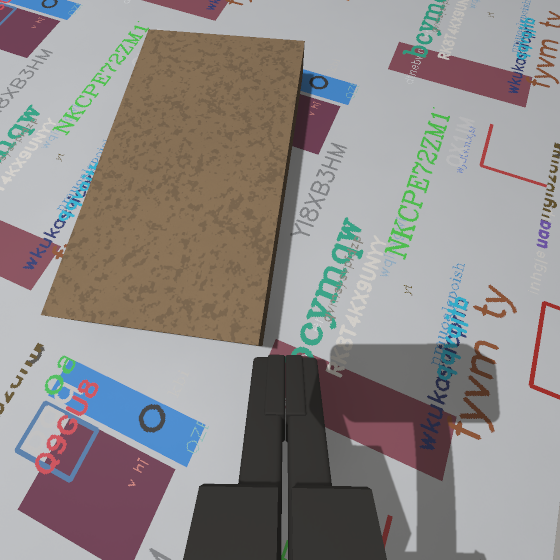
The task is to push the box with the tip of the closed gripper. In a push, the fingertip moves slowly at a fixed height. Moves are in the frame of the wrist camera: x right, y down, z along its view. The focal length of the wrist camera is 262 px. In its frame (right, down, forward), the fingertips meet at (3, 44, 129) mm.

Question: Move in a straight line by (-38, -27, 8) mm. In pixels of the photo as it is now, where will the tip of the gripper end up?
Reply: (212, 313)

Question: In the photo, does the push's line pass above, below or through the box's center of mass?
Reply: Below it

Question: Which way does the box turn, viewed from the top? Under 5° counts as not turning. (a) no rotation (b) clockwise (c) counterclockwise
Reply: b
